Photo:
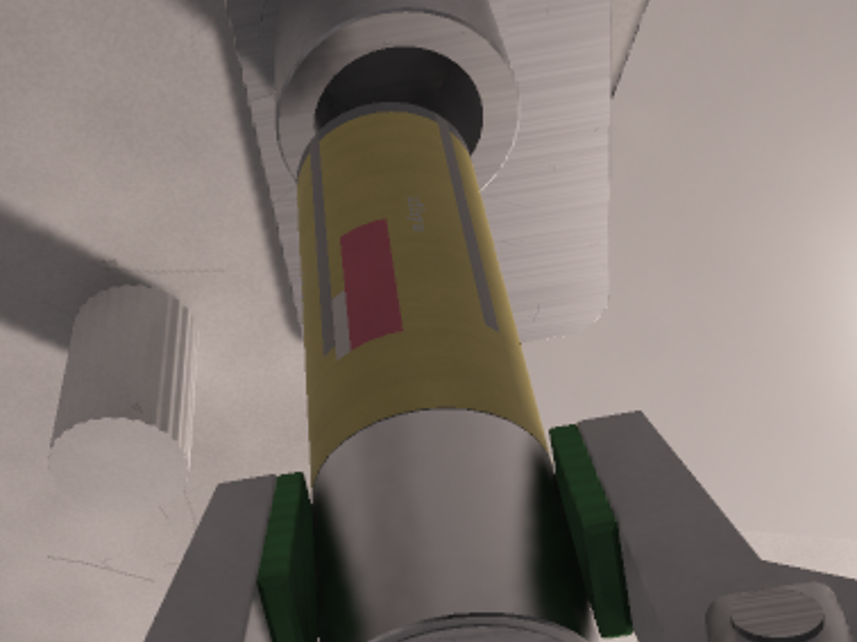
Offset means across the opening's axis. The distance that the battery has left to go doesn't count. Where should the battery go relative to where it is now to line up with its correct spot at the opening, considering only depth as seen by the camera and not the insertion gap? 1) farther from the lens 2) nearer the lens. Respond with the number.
2

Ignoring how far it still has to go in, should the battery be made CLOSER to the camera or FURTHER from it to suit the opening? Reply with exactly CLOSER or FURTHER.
CLOSER

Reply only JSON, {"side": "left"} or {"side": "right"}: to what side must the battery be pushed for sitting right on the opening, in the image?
{"side": "right"}
